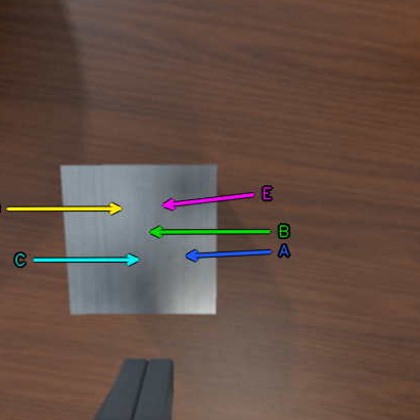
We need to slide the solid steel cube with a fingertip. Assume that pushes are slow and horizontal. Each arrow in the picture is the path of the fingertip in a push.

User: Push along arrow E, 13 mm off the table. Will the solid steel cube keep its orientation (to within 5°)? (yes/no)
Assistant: no
